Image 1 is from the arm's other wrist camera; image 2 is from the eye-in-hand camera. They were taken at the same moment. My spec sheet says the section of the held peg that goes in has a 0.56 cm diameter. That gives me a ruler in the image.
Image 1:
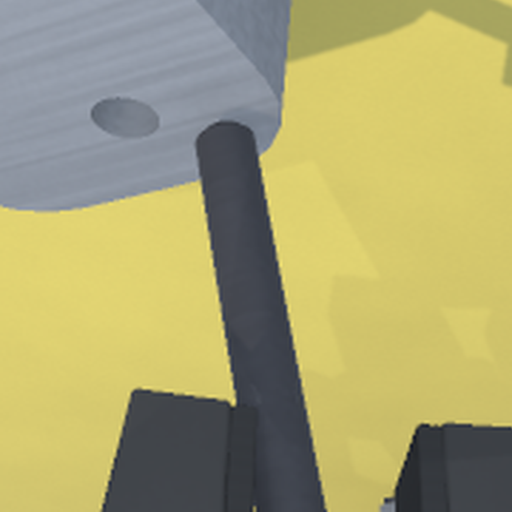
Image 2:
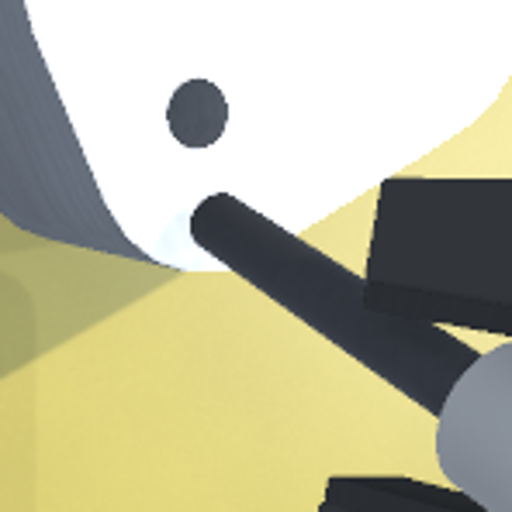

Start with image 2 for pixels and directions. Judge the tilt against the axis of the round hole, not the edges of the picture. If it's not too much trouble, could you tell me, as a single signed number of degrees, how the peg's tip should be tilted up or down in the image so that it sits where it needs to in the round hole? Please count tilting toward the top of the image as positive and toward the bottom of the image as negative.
-13.2°
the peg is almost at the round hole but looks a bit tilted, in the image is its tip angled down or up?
its tip is angled up.
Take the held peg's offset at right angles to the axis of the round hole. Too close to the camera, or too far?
Too far.
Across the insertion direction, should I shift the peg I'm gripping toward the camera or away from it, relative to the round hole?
I should shift it toward the camera.
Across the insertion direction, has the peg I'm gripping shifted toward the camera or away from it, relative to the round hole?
It has shifted away from the camera.
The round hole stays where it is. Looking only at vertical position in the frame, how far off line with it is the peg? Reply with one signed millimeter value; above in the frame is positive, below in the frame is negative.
-9.5 mm
